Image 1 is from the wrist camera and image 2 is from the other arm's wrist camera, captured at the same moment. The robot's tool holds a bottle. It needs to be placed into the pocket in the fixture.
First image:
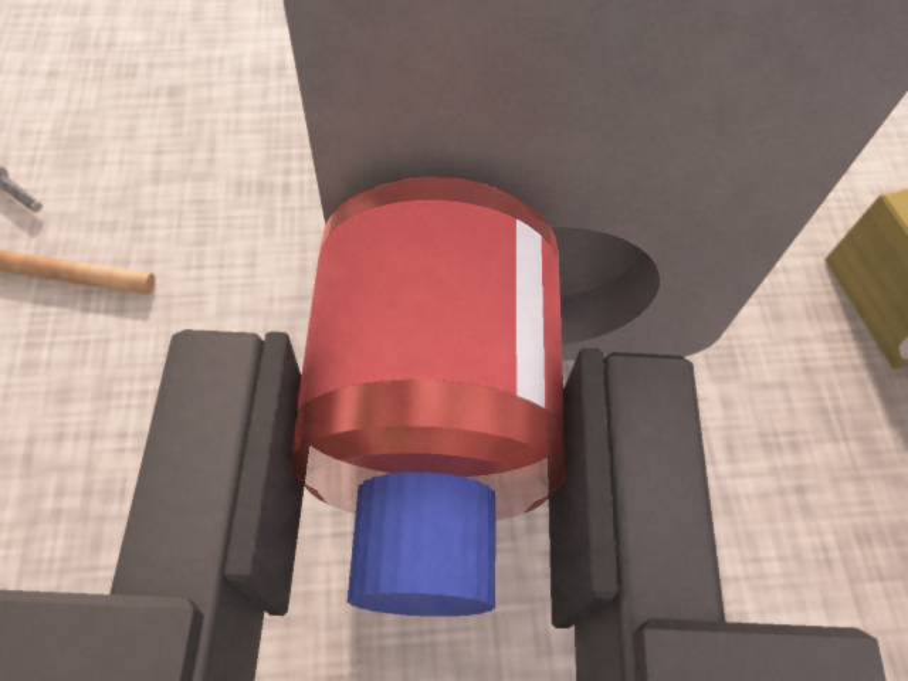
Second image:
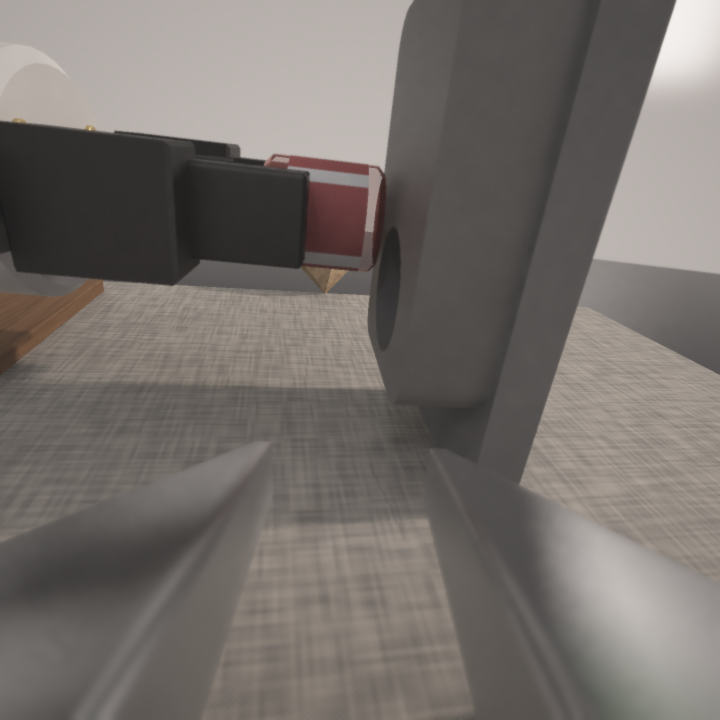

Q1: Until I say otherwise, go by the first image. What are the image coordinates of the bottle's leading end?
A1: [440, 243]

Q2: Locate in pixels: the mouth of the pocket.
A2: [542, 295]

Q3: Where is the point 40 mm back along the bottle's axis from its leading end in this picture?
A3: [424, 546]

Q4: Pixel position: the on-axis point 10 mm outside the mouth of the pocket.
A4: [546, 352]

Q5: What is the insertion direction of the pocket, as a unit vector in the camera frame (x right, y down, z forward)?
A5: [-0.01, -0.89, 0.46]

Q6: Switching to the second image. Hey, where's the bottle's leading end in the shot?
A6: [378, 221]

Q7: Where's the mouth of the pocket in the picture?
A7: [386, 290]

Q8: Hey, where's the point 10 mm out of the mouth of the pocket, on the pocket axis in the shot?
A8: [352, 287]

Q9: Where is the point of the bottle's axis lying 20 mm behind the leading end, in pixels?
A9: [313, 214]

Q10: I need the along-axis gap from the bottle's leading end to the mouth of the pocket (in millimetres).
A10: 2 mm

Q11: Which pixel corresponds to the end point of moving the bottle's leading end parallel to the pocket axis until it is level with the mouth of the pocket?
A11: [385, 222]

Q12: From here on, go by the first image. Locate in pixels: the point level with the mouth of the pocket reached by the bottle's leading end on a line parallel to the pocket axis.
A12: [440, 229]

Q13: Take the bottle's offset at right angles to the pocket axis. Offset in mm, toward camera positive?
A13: 18 mm

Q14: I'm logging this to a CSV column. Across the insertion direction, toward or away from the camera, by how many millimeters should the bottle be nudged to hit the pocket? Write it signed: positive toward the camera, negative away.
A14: -18

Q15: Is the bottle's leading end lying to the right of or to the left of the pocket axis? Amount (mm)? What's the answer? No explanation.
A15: left, 14 mm

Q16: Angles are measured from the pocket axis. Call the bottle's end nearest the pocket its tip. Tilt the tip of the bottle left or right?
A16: Left

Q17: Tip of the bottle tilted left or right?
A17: Right
